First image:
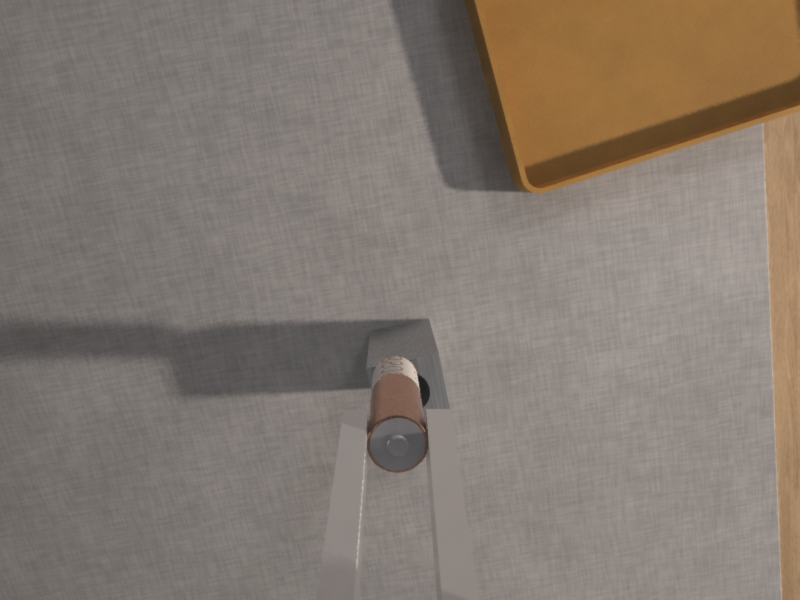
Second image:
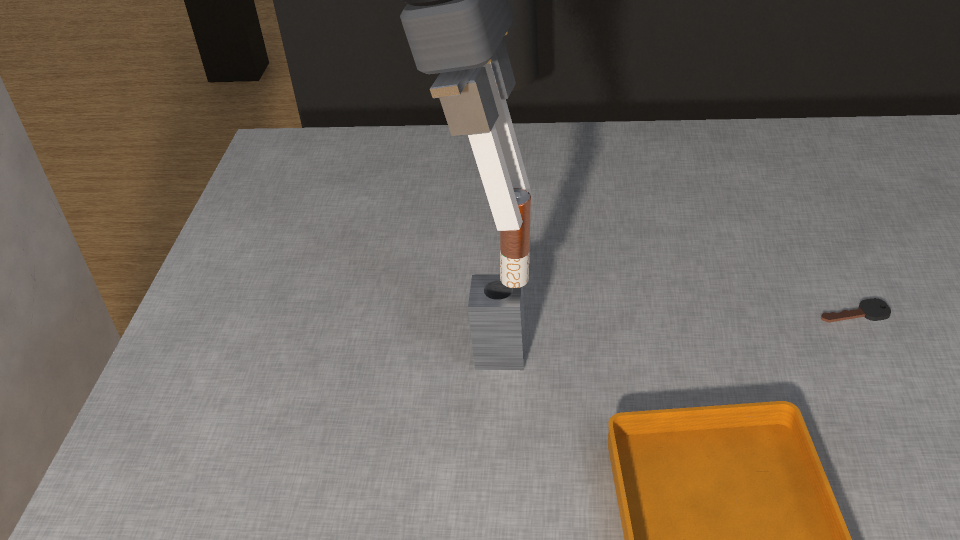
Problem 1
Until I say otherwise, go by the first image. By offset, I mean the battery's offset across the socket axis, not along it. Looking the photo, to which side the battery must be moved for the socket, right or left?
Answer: Right
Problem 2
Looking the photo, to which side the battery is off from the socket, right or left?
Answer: Left
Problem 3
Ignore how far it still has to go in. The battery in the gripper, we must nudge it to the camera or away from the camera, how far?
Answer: Away from the camera, 9.8 mm.
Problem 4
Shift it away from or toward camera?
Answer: Away
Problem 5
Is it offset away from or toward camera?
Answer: Toward
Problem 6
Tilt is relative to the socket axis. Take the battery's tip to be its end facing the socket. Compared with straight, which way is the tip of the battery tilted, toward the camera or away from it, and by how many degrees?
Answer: Away from the camera, 3°
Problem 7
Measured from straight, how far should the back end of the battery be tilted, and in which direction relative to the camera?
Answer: 3°, away from the camera
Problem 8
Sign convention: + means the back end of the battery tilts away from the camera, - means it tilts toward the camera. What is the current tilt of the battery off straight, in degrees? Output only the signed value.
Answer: -3
